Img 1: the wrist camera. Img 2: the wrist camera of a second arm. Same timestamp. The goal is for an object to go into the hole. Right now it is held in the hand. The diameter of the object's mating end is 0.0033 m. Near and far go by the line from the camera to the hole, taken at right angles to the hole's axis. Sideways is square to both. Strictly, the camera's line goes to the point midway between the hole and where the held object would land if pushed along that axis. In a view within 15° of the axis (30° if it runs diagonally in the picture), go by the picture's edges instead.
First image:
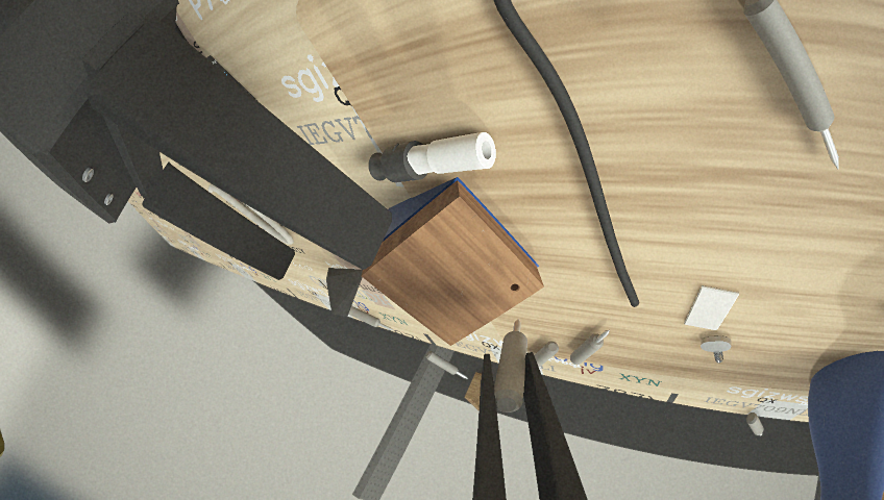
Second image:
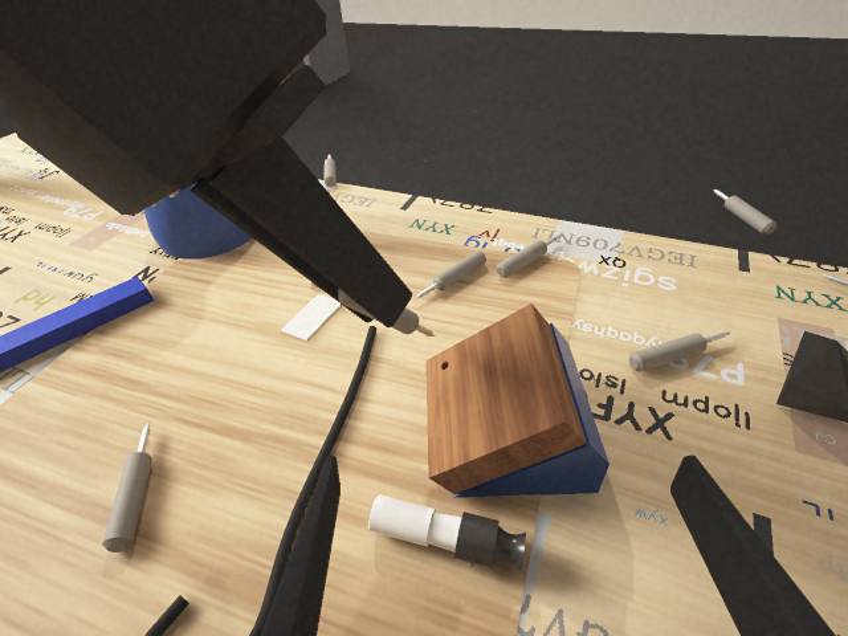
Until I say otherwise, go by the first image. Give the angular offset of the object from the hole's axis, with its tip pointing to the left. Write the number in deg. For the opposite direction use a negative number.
-9
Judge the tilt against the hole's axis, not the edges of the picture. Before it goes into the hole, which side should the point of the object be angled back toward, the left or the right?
It should be angled back toward the left.
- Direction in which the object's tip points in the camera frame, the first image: [0.24, -0.29, 0.93]
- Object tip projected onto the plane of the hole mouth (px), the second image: (452, 352)
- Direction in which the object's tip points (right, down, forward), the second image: [0.56, 0.31, 0.77]
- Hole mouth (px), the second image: (444, 365)
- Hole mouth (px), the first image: (514, 287)
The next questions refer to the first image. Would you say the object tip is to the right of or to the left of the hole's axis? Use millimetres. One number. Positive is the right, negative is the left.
-2
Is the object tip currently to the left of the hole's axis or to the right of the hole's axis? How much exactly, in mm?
Left, 2 mm
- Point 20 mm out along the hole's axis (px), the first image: (521, 315)
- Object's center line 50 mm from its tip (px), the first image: (510, 381)
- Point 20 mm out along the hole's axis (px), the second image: (419, 343)
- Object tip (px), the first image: (518, 318)
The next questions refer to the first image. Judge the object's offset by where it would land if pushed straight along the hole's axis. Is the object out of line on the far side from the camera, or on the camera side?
On the far side from the camera, 8 mm.
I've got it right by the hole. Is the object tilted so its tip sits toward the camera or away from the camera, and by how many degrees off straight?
Tip away from the camera, 19°
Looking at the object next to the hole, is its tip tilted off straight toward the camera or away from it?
Its tip is tilted off away from the camera.
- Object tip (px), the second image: (435, 336)
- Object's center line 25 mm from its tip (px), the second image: (404, 320)
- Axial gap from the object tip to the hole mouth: 14 mm
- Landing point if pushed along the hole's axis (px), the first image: (513, 299)
